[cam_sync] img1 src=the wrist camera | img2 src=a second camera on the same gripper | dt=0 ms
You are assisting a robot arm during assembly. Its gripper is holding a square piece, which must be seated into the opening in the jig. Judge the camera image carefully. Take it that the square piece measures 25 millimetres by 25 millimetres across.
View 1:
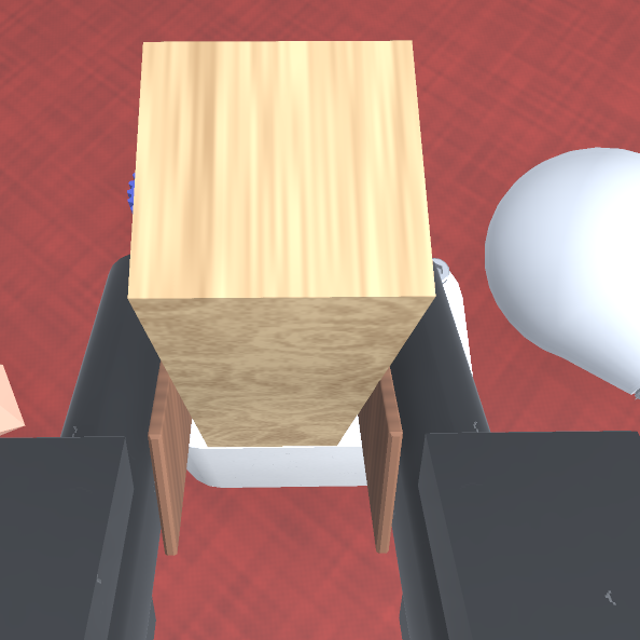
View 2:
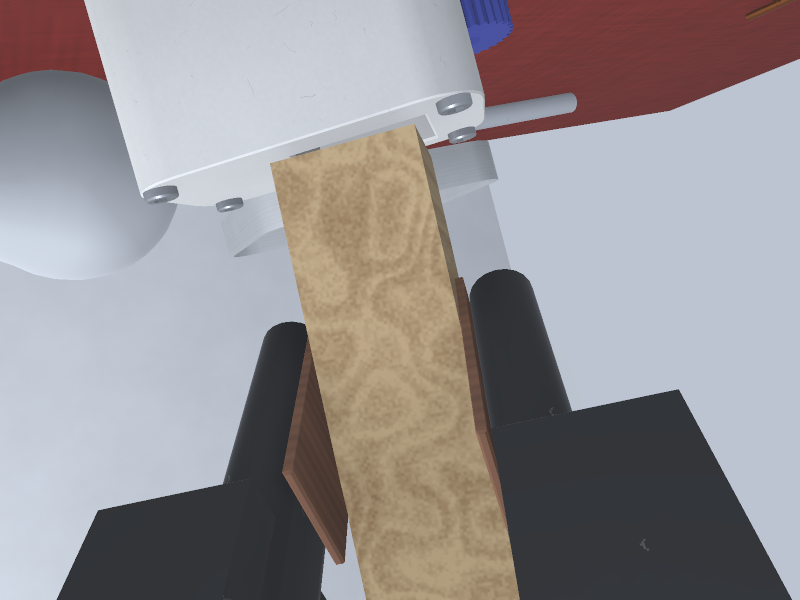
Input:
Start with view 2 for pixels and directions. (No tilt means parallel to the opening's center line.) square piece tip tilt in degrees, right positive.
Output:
3
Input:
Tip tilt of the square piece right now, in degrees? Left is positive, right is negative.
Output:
-3°
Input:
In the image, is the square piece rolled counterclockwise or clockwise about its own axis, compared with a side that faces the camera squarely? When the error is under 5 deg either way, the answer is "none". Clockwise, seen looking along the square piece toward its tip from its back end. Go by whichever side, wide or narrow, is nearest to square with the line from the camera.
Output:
Counterclockwise
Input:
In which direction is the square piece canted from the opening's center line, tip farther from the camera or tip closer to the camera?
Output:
Farther
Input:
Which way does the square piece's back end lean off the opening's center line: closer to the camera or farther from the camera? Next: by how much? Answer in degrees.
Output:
Closer, 5 deg
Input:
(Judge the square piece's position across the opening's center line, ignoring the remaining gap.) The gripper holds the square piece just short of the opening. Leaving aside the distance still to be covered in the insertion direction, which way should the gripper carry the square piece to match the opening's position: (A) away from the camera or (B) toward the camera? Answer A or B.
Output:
A
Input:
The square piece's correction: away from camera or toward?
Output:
Away from the camera.
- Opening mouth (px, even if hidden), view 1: [265, 334]
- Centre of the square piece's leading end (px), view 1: [271, 382]
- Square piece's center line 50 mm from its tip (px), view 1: [274, 306]
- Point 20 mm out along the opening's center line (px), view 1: [262, 297]
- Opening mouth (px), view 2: [370, 146]
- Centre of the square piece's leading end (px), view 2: [357, 159]
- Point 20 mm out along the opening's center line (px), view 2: [396, 242]
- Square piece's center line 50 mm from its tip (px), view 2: [417, 427]
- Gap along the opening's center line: 3.9 mm
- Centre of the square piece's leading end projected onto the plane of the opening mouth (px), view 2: [352, 139]
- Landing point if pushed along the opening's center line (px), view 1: [272, 388]
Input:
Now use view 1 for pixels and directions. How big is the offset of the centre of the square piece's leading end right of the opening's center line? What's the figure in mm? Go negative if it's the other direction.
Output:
0.4
